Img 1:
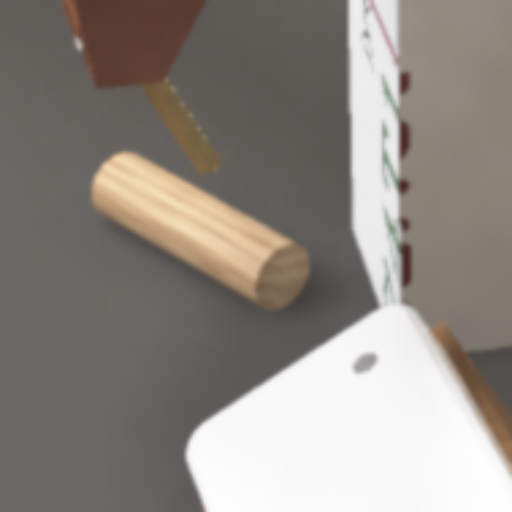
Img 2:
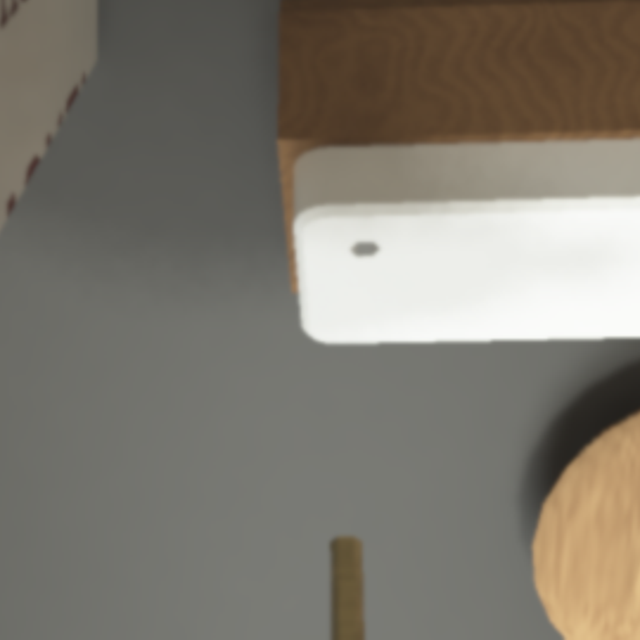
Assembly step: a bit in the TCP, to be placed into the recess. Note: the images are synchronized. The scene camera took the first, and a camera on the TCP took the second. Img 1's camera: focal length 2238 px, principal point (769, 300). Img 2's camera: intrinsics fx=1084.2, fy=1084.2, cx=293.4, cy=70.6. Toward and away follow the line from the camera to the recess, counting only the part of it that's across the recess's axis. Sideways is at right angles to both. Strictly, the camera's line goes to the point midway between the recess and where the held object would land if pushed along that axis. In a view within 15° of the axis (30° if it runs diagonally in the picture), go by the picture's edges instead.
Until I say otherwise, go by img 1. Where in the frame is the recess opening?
(365, 362)

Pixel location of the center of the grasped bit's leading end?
(210, 167)

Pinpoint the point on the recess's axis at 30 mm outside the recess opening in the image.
(253, 219)

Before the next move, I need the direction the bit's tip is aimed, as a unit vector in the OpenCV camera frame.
[0.32, 0.68, 0.66]

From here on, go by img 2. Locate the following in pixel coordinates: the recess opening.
(365, 249)

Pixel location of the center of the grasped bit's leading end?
(346, 539)

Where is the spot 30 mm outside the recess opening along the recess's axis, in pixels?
(375, 468)

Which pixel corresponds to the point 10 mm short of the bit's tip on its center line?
(347, 634)

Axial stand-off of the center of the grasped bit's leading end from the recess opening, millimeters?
38 mm

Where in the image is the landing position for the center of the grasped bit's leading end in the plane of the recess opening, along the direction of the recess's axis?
(337, 253)

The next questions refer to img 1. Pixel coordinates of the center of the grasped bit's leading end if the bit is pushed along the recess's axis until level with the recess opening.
(353, 350)

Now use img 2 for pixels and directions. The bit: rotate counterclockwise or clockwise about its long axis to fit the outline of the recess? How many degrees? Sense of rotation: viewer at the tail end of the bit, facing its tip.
0 deg

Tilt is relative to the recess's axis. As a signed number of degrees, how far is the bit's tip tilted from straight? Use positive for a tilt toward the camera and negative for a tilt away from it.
-3°

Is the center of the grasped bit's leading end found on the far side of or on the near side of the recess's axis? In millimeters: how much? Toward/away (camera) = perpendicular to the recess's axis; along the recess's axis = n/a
far side, 1 mm

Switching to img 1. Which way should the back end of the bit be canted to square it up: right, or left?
It should be canted left.

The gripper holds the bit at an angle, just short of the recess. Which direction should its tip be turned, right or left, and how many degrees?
Right, 3 degrees
